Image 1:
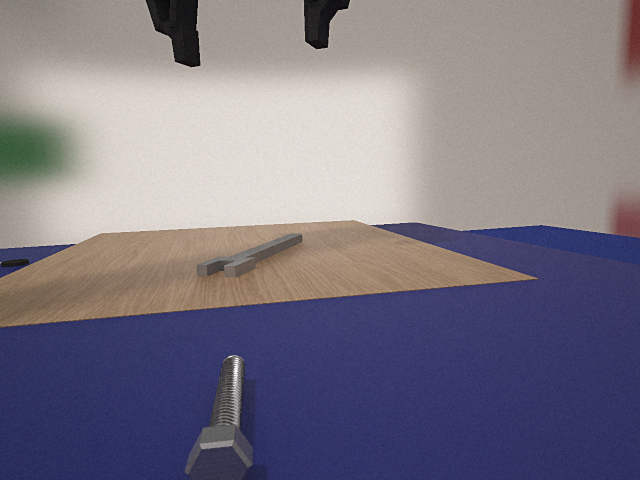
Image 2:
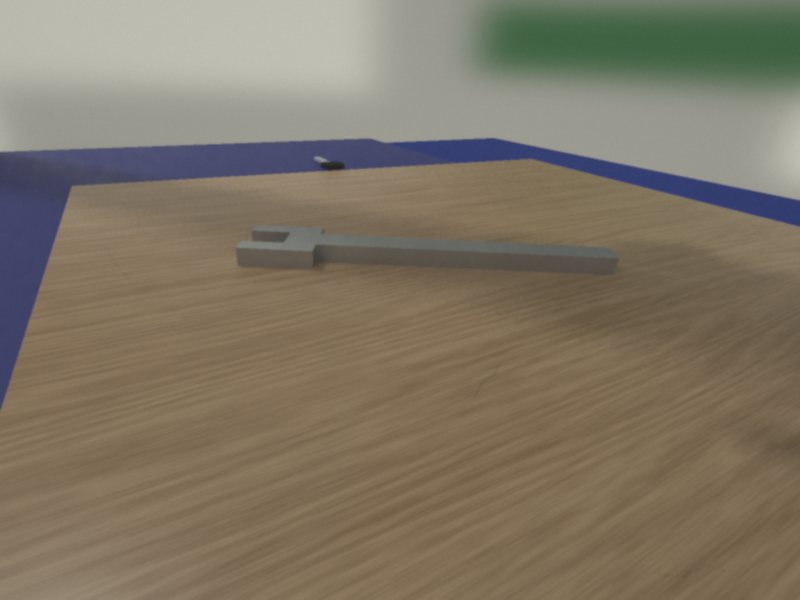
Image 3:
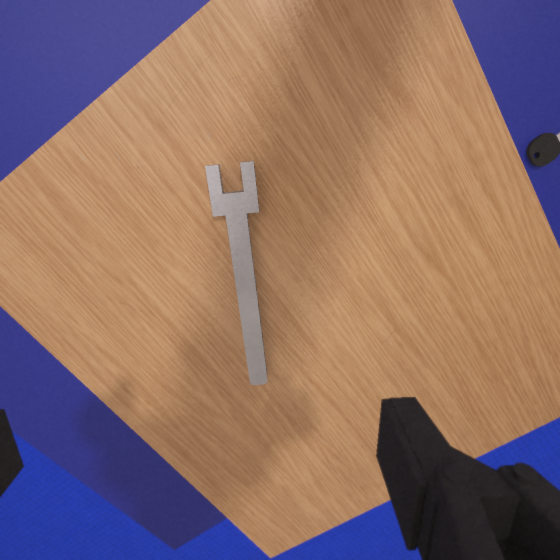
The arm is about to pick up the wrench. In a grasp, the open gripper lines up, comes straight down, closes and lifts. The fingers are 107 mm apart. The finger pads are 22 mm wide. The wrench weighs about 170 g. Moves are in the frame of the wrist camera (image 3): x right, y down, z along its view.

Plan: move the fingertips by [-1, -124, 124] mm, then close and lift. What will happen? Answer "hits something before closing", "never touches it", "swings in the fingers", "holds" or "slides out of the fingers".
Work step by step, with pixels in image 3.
Open fingertips: [154, 157] and [323, 153]
Their height above the table: 5 mm
Way in: clear.
The fingers overlap it by 3 mm from their tips.
Width at the pads: 30 mm
Once gripped, the pads press on it head-on.
Weight: about 170 g
Center of mass: [244, 274], 74 mm horizontally from the middle of where it's gripped
The pads can hold that.
Answer: holds

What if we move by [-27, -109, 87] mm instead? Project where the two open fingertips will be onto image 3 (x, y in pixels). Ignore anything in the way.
[83, 161] and [285, 157]
